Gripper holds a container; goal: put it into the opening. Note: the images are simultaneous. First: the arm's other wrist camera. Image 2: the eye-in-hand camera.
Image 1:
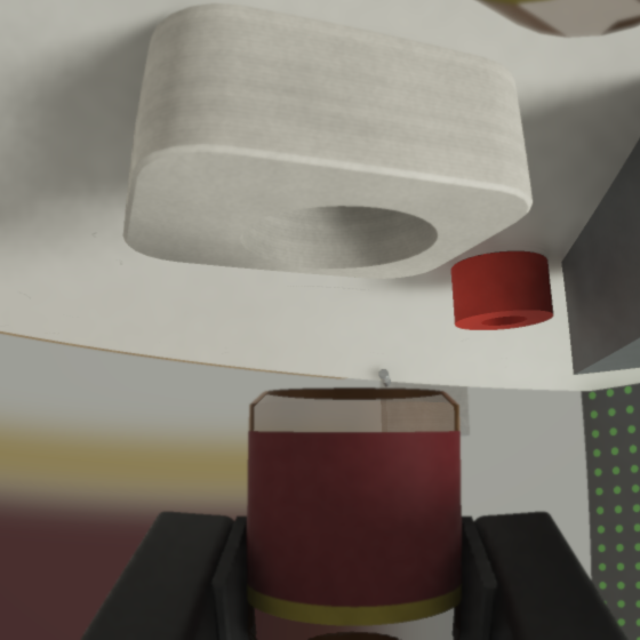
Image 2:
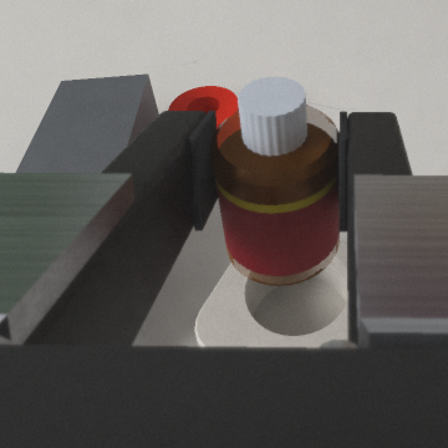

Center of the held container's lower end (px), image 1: [354, 394]
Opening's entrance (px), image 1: [339, 241]
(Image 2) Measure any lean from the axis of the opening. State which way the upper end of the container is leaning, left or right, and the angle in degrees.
Right, 2 degrees
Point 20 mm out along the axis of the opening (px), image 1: [341, 357]
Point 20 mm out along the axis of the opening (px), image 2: [292, 246]
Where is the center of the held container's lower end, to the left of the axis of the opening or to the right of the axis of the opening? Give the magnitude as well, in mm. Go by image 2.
2.5 mm left
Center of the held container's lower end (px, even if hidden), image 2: [283, 241]
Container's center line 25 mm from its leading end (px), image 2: [278, 179]
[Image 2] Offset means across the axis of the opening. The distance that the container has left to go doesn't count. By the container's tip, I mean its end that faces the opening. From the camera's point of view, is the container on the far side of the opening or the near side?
The near side
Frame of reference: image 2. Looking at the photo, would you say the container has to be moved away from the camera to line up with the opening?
Yes
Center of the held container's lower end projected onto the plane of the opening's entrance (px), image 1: [350, 234]
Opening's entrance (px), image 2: [297, 286]
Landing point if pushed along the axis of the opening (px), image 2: [290, 296]
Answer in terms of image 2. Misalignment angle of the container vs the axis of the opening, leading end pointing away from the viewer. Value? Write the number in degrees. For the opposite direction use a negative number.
-1
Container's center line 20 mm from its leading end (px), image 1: [354, 520]
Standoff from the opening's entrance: 26.5 mm
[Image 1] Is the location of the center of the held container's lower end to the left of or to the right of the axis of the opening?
Right
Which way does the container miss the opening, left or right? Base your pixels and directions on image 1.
right
